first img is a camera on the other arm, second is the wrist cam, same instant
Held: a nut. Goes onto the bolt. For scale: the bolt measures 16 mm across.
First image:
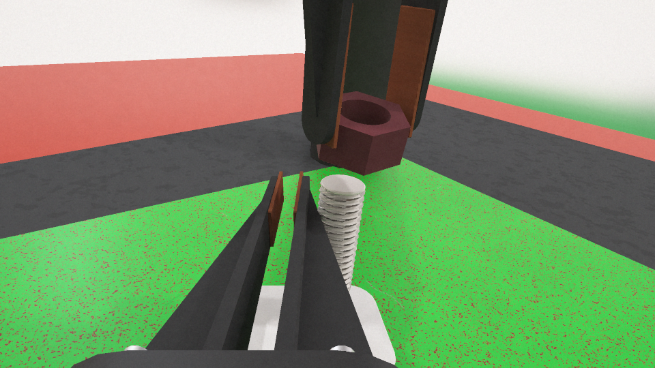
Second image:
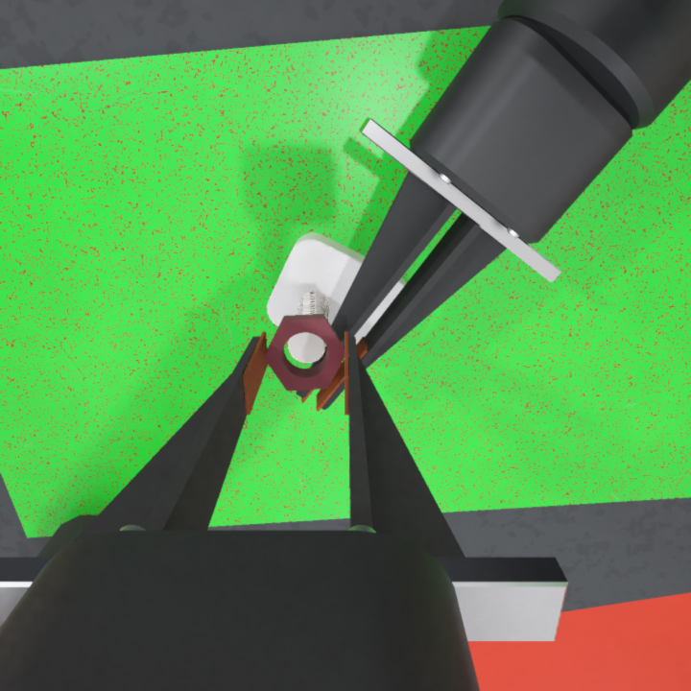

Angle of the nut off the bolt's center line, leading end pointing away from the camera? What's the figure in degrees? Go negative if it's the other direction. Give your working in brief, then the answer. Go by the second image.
If it were straight, the nut would be seen about 23° from end-on
It's seen about 12° from end-on
Its rear end leans 23 - 12 = 11° toward the camera, so its leading end points away from the camera
Answer: 11
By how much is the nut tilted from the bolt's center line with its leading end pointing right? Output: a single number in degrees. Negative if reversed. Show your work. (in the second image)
Leading end at [305, 347]
10 mm back along its center line: [305, 353]
If it were straight, that would be at [303, 358]
The difference has a component of 1.0 px right
At about 2.76 px/mm, that's 1.0 / 2.76 = 0.4 mm
Its rear end leans asin(0.4 / 10) = 2° that way, so its leading end points left
Answer: -2
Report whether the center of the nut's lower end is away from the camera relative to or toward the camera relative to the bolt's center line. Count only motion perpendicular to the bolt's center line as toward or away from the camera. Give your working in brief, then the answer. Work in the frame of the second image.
The second image: leading end at [305, 347], bolt at [306, 346]
The first image: leading end at [356, 149], bolt at [343, 183]
Let g be the gap along the axis, d the offset away from the second image's camera, and s the offset to the right in the second image
s ≈ -0.3 mm
In the second image it looks 0.6 mm out along the axis: 0.38 g + 0.92 d = 0.6
In the first image it looks 11.1 mm out along the axis: 0.92 g + 0.35 d - 0.19 s = 11.1
Solving: g = 13.9 mm, d = -5.1 mm
Answer: Toward
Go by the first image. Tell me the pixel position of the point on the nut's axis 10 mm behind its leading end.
[362, 122]
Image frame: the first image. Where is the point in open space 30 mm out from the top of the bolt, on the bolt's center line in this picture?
[354, 96]
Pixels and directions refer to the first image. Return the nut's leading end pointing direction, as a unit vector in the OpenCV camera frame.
[-0.15, 0.81, 0.58]
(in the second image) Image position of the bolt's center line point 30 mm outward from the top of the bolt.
[300, 377]
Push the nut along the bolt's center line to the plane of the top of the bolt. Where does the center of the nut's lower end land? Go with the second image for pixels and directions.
[308, 334]
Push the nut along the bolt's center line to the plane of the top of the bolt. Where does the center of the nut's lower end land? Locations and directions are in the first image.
[350, 189]
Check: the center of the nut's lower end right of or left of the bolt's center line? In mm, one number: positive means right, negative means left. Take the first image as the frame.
2.7
